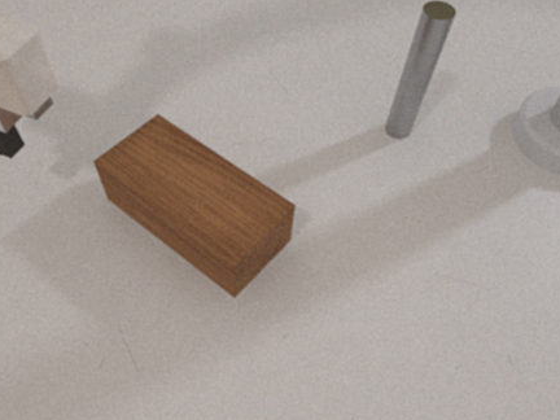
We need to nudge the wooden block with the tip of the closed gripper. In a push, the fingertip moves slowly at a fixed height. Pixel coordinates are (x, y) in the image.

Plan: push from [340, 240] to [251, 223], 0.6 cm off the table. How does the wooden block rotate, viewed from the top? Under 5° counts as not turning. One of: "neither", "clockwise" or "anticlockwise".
clockwise
